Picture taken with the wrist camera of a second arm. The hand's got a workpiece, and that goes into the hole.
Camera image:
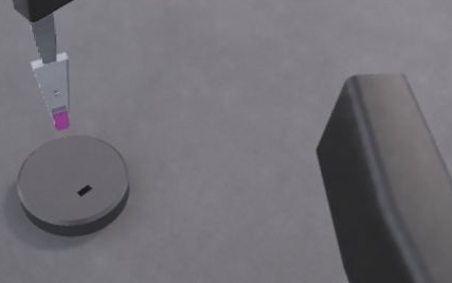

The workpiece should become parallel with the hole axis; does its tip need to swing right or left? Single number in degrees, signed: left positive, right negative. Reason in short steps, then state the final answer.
Tip at (62, 128)
30 mm back along its center line: (46, 47)
If it were straight, that would be at (49, 52)
The difference has a component of 1.7 px left
At about 3.8 px/mm, that's 1.7 / 3.8 = 0.4 mm
Its upper end leans asin(0.4 / 30) = 1° that way, so its tip points right
Final answer: 1
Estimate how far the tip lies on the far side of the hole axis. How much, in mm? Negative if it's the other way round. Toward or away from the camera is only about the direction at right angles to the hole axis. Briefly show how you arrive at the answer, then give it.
Tip at (62, 128), hole at (84, 190)
Gap along the axis ≈ 29.5 mm
Pushed straight in, it lands at (73, 187)
Its miss has a component of 4.4 px farther from the camera
Scale that way ≈ 2.45 px/mm
Offset = 4.4 / 2.45 = 1.8 mm
Final answer: 1.8
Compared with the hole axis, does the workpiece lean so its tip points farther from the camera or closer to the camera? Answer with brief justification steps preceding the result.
If it were straight, the workpiece would be seen about 42° from end-on
It's seen about 46° from end-on
Its upper end leans 46 - 42 = 4° farther from the camera, so its tip points closer to the camera
Final answer: Closer
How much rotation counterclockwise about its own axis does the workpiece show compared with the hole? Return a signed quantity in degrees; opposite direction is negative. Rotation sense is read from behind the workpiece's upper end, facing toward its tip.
-21
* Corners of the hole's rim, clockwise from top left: (76, 192), (88, 184), (92, 188), (81, 196)
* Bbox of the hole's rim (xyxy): [76, 184, 92, 196]
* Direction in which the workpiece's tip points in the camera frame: [0.10, 0.68, 0.72]
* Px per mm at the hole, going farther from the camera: 2.5
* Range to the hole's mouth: 22.9 cm
